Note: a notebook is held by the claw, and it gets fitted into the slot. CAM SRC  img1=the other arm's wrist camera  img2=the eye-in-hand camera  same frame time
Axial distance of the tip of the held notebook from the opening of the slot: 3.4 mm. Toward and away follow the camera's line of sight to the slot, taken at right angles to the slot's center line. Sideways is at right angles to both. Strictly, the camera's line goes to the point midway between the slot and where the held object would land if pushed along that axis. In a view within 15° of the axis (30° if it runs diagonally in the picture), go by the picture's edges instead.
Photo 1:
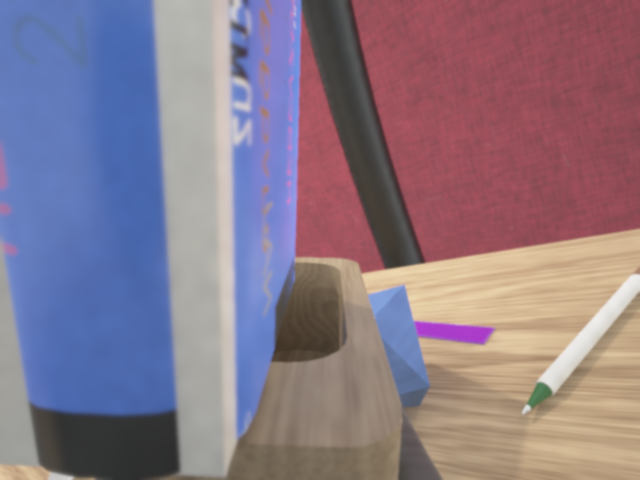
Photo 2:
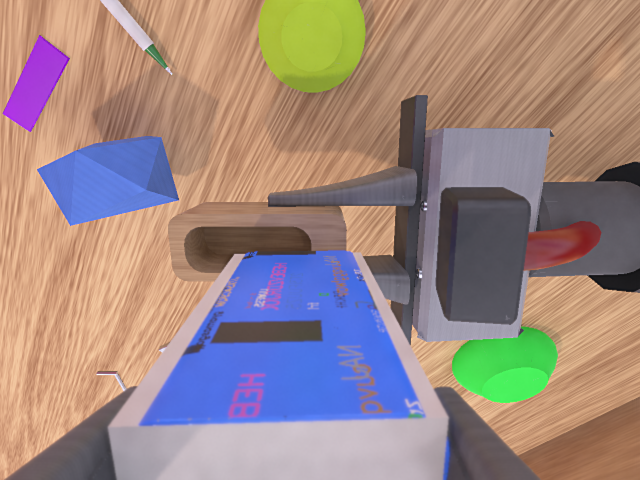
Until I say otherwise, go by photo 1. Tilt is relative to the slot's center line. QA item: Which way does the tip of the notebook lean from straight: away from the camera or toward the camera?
The tip leans 2° away from the camera.

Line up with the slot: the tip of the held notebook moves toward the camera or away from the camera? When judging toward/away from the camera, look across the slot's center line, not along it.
away

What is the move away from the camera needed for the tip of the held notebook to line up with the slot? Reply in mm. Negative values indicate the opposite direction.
21

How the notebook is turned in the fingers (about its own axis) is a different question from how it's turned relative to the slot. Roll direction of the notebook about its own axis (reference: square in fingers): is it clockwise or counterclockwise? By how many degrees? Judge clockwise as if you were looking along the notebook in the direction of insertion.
0°

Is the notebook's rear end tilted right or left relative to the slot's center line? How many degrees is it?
right, 1°

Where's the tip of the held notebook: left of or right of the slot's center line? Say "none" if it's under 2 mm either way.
left

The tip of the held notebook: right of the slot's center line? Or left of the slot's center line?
left
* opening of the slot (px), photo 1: [293, 294]
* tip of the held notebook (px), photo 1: [214, 321]
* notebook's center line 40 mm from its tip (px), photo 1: [206, 42]
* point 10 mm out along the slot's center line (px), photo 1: [293, 250]
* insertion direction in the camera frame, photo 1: [-0.02, 0.98, 0.18]
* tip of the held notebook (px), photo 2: [299, 273]
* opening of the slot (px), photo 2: [248, 250]
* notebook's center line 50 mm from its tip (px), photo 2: [295, 325]
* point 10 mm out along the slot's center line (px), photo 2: [243, 256]
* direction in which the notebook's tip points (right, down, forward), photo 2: [-0.03, -0.23, 0.97]
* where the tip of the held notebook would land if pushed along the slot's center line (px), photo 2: [300, 271]
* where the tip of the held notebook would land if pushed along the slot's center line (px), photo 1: [215, 342]

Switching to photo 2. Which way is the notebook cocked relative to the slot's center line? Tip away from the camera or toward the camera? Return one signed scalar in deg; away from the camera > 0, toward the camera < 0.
2

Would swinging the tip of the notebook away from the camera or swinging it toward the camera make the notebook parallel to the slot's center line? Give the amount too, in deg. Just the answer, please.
toward, 2°

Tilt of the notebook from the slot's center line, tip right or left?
left

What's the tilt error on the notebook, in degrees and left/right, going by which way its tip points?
2° left
